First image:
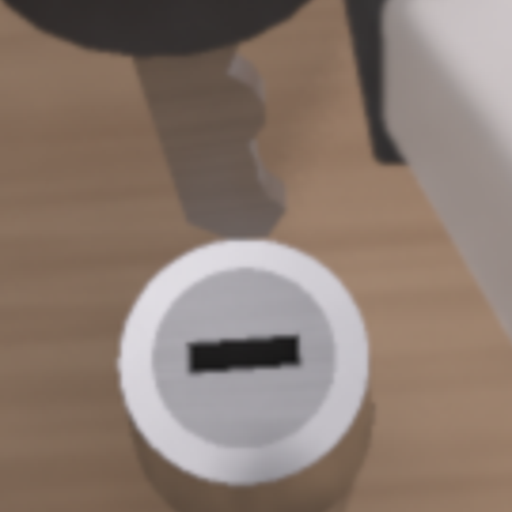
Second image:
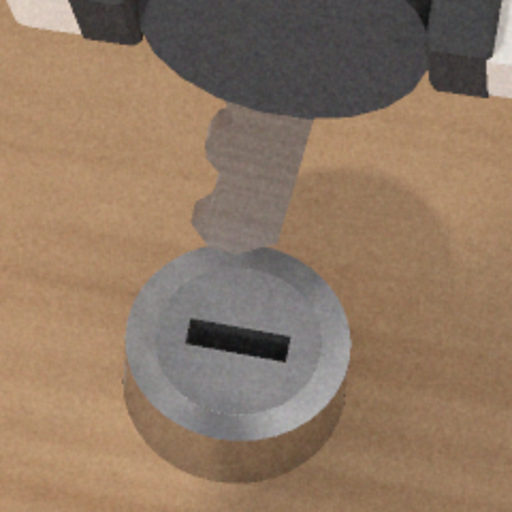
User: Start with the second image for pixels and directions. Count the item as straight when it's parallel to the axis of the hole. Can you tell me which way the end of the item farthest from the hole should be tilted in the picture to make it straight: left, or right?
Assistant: Left
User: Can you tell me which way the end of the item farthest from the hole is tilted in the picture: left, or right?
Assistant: Right
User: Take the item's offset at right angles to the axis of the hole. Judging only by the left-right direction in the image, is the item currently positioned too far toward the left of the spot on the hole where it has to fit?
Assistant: Yes
